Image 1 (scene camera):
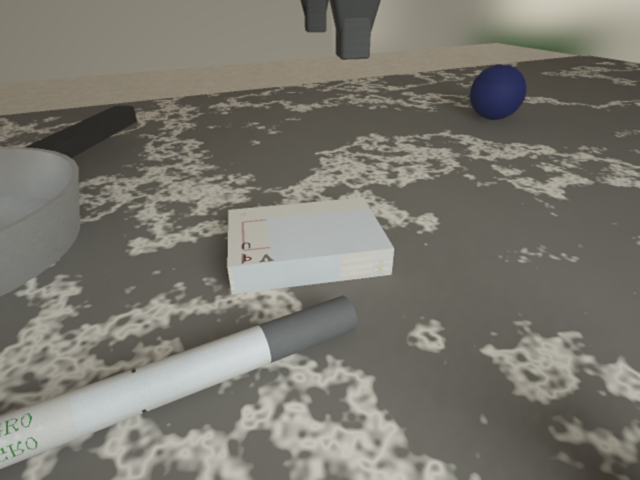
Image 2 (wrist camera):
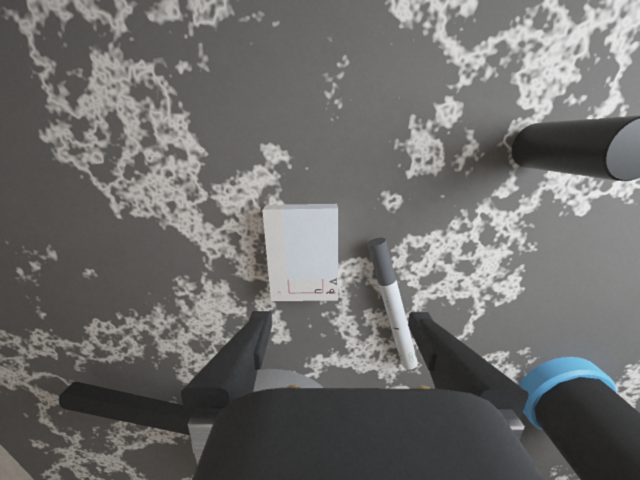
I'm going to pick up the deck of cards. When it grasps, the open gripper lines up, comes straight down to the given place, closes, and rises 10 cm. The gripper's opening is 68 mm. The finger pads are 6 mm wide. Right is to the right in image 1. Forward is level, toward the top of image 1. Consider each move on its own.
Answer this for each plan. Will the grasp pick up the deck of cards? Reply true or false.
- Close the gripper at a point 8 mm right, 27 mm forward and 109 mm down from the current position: true
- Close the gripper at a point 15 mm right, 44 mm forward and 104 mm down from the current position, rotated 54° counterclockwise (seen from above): false
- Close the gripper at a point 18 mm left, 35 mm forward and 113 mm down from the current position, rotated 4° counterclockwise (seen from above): false
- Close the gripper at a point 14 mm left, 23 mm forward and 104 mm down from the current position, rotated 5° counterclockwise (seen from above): true
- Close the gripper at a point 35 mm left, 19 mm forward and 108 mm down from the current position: true
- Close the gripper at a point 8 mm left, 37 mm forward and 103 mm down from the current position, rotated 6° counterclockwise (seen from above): false
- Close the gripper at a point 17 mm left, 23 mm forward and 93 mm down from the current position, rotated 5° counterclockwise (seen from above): false
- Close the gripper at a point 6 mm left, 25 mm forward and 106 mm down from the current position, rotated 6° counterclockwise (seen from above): true
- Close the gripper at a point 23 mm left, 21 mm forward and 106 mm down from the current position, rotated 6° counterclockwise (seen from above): true
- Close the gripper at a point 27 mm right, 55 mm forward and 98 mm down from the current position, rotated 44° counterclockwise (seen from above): false
